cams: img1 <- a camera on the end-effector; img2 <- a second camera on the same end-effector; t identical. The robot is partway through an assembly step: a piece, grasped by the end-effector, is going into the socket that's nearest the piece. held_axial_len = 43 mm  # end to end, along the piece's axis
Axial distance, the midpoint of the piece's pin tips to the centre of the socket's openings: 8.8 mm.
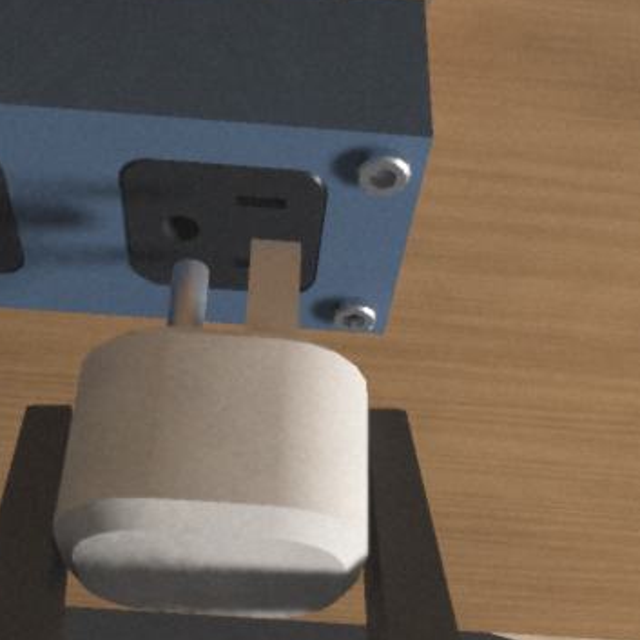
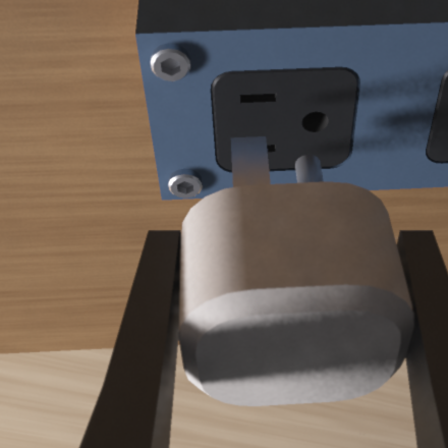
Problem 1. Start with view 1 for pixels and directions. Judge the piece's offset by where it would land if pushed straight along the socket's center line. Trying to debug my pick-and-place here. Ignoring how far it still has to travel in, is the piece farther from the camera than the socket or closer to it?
Closer
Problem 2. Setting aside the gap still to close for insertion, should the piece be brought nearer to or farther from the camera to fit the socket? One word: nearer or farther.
farther
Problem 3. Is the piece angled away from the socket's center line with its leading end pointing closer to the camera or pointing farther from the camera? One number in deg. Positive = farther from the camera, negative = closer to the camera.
-1
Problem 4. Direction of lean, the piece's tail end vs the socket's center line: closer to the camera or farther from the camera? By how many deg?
1 degree farther
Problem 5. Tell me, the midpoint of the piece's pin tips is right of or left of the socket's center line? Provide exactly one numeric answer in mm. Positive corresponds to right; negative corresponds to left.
2.2
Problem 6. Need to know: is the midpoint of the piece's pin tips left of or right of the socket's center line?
Right
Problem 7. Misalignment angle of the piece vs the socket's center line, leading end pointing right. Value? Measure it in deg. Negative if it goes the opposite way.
0
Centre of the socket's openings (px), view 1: (222, 231)
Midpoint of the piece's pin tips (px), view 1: (235, 271)
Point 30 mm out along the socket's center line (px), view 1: (205, 413)
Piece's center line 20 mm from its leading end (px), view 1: (224, 399)
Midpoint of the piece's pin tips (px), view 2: (276, 163)
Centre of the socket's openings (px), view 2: (284, 123)
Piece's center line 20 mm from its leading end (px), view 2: (285, 243)
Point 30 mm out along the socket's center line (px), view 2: (299, 241)
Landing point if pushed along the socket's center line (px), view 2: (272, 132)
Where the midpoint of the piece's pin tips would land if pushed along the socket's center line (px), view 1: (239, 221)
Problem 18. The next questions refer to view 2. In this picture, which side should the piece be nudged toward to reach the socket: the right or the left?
It should be nudged toward the right.
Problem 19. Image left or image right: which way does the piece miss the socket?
Image left
